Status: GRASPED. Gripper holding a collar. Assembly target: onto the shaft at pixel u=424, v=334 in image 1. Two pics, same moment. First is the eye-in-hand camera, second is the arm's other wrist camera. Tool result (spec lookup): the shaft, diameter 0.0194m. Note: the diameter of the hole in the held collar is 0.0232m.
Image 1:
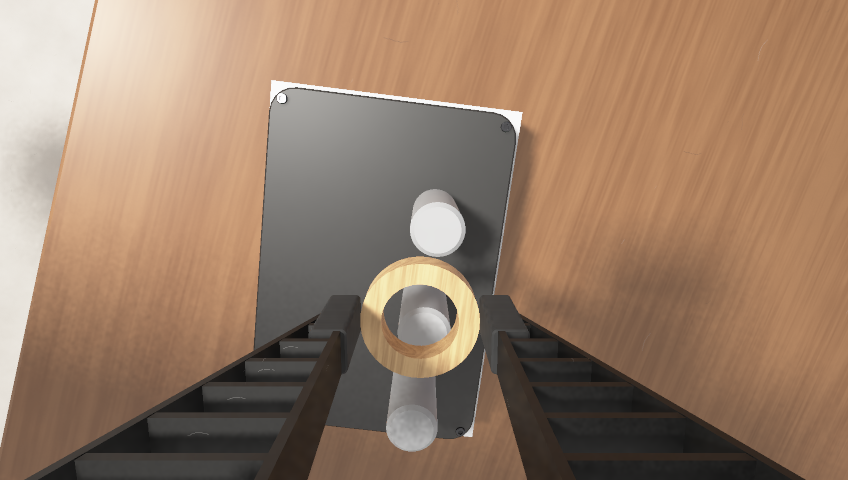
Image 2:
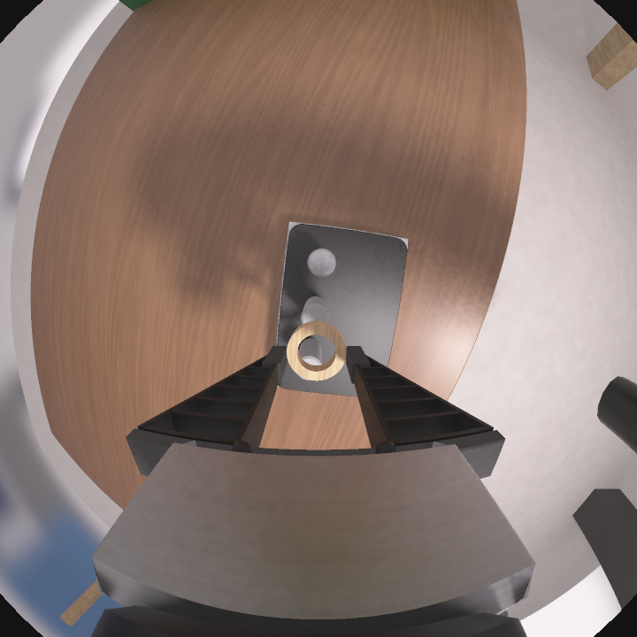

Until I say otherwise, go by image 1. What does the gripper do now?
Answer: Move the collar 1.4 mm right and 15.6 mm farther from the camera. Then push it straight on.
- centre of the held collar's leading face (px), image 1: (420, 311)
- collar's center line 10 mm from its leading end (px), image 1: (420, 322)
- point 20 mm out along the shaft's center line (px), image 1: (424, 357)
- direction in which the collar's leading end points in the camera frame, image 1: [0.00, -0.19, 0.98]
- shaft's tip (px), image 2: (314, 317)
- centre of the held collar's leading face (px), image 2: (316, 348)
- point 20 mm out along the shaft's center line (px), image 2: (314, 323)
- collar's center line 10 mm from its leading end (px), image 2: (316, 353)
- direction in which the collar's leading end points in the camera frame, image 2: [0.00, -0.19, 0.98]
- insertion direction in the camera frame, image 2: [0.00, -0.19, 0.98]
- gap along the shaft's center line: 20.4 mm
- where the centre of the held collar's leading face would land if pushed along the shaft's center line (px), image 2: (316, 339)
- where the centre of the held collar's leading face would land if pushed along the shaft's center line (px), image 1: (420, 292)
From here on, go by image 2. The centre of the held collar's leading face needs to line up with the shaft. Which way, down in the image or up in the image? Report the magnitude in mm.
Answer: up, 15.6 mm
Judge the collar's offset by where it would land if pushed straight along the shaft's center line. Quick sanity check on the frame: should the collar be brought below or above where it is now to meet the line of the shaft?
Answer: Above
